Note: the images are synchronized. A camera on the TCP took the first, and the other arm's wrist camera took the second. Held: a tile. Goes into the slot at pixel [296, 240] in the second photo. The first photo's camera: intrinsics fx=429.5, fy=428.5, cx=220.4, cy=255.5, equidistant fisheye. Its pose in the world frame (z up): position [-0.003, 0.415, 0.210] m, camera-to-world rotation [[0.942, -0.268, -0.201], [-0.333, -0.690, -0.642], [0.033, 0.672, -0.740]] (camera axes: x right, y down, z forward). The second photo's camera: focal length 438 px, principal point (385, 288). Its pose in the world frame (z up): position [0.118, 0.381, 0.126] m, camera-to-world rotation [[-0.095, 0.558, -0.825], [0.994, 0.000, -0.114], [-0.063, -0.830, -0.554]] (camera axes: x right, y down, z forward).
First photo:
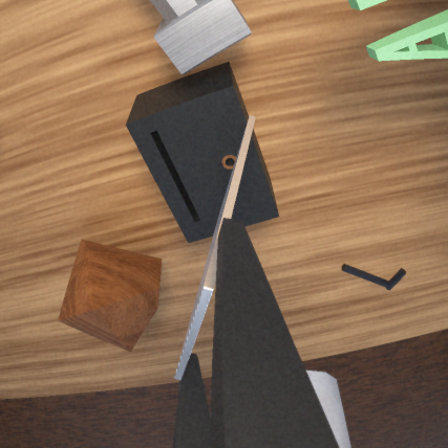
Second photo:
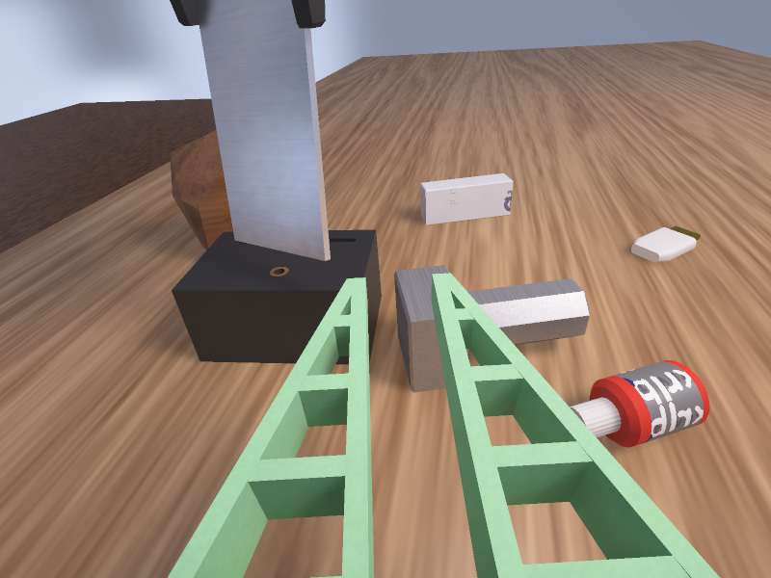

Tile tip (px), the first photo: (236, 167)
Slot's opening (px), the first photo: (177, 179)
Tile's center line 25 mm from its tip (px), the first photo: (226, 203)
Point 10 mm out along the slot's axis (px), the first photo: (175, 190)
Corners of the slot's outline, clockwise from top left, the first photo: (150, 132), (156, 130), (200, 220), (194, 222)
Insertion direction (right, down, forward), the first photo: [-0.03, -0.67, 0.74]
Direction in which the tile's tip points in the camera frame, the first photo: [0.18, -0.71, 0.68]
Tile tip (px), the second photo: (278, 249)
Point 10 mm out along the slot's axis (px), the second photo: (292, 220)
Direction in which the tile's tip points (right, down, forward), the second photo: [0.04, 0.93, 0.36]
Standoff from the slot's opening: 12 mm
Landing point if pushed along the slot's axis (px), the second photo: (284, 276)
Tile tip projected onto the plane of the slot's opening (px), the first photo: (234, 154)
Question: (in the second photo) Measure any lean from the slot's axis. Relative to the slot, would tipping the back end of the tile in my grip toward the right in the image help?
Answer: No
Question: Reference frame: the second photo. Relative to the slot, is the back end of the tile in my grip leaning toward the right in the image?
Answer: Yes
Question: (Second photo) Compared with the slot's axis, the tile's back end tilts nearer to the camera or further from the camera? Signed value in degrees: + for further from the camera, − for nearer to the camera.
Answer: 12
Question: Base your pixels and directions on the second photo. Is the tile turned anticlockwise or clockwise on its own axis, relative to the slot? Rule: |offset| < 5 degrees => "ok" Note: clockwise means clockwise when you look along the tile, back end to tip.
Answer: Clockwise
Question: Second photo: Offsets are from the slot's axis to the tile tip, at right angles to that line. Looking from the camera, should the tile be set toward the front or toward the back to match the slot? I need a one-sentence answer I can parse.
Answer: It should be set toward the back.
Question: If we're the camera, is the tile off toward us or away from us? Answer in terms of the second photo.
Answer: toward us
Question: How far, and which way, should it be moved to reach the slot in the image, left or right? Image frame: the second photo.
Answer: 8 mm right
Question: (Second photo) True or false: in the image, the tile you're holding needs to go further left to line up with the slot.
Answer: False
